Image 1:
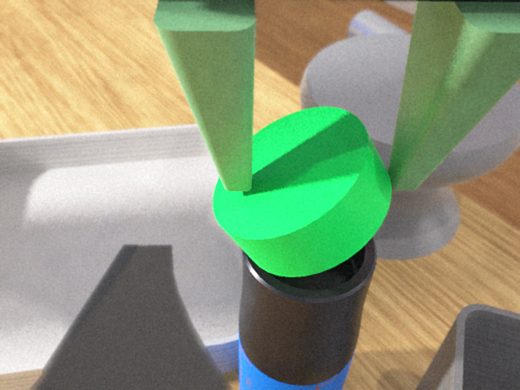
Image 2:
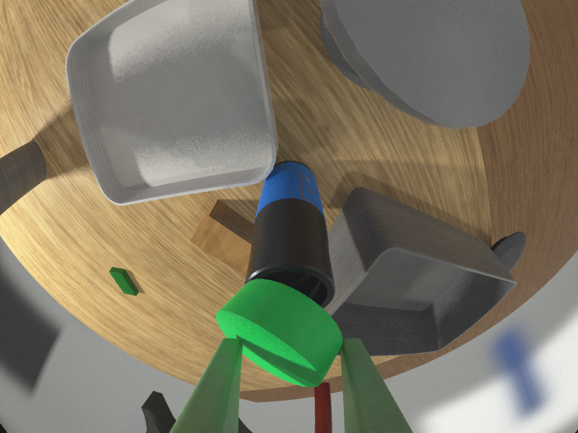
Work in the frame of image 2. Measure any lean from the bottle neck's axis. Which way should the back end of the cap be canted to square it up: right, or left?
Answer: It should be canted right.
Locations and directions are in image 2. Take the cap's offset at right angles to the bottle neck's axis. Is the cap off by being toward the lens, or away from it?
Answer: Toward the lens, 2 mm.
